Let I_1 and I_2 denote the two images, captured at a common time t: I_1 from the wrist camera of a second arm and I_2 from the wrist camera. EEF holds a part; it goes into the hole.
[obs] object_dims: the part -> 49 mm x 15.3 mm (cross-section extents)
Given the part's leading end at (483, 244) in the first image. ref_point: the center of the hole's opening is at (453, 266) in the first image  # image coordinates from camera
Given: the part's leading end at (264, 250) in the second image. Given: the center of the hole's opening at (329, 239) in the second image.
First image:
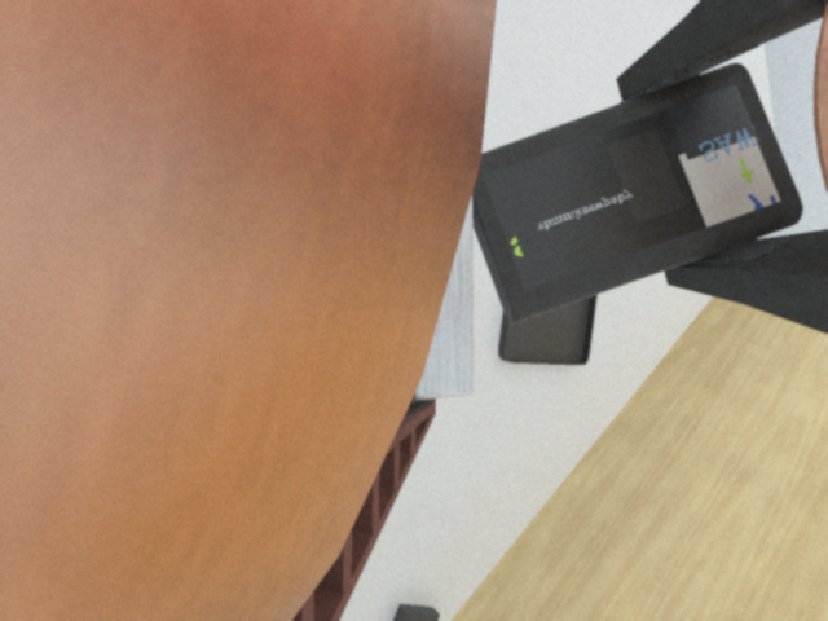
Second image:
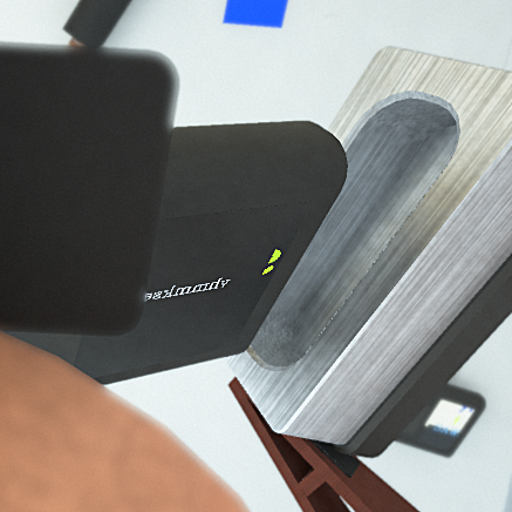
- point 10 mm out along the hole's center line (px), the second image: (286, 224)
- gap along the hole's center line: 9 mm
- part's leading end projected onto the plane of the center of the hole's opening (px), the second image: (303, 262)
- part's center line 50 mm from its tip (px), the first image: (648, 185)

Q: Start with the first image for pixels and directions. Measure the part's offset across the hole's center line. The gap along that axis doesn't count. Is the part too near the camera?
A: No

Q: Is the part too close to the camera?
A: No.
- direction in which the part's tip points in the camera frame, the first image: [-0.94, 0.33, 0.03]
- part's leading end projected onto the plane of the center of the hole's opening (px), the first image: (451, 244)

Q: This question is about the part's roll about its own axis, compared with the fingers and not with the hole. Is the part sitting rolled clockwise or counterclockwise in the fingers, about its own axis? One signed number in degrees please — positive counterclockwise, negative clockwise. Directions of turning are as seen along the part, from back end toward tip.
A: -13.5

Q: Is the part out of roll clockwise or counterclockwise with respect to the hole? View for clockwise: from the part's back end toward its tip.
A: clockwise

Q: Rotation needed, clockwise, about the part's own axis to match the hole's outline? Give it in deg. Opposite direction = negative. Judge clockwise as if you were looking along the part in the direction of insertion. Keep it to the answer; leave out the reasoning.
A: -10.0

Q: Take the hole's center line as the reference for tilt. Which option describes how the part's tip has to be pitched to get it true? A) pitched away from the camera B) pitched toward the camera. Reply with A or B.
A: B

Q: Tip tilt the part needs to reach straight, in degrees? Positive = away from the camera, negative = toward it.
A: -11.5°

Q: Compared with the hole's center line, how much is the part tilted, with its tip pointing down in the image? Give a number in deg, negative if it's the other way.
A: 18.6

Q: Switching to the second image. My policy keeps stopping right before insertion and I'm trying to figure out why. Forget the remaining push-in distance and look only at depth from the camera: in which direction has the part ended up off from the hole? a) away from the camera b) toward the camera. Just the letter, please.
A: a
